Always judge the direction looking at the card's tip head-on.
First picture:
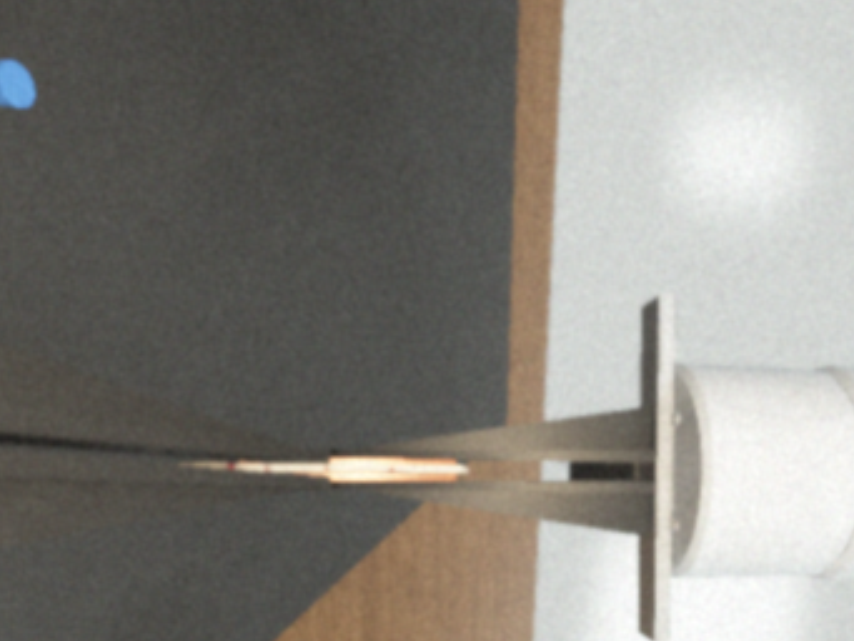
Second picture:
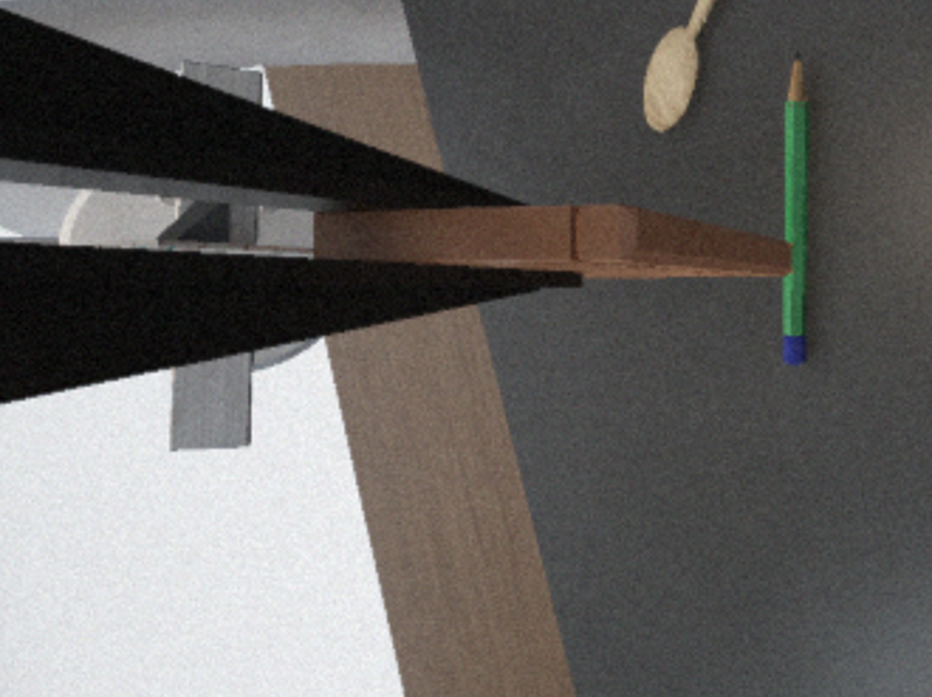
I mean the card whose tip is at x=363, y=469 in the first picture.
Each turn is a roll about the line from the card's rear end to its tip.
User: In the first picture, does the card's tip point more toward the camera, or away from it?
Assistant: away
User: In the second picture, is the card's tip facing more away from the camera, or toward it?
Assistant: toward
